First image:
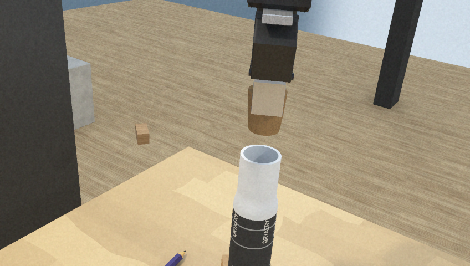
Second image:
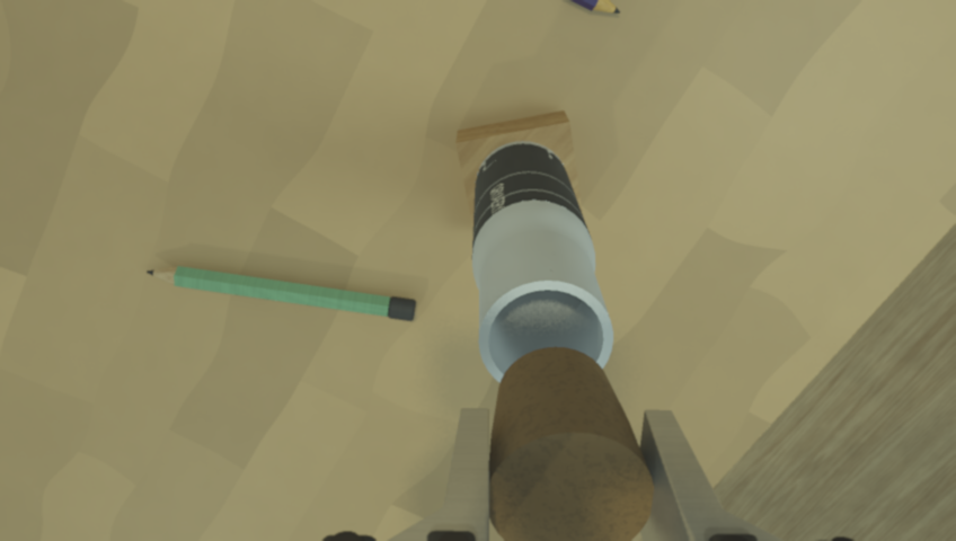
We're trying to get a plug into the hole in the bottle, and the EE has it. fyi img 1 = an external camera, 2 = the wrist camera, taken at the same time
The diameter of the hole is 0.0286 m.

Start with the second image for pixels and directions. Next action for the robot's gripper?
It's lined up and straight, so guide it straight in.

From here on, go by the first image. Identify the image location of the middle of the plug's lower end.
(263, 128)

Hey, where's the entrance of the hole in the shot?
(260, 154)

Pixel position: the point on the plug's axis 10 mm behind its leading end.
(265, 117)

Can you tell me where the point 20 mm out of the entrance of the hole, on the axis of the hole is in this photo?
(263, 132)

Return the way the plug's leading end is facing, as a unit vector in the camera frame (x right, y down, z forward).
[-0.07, 0.89, 0.45]

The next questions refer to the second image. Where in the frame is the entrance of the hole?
(545, 341)

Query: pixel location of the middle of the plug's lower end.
(553, 395)

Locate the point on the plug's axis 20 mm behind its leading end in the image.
(562, 454)

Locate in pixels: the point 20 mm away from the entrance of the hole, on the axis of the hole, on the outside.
(552, 386)

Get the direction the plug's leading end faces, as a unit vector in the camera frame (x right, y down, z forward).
[0.01, -0.41, 0.91]

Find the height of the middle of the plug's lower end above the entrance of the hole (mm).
23

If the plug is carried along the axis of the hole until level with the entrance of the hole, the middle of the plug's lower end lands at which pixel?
(545, 341)

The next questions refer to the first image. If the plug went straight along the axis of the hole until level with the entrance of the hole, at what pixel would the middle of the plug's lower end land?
(261, 154)

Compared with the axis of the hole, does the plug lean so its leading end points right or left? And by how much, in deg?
0 deg
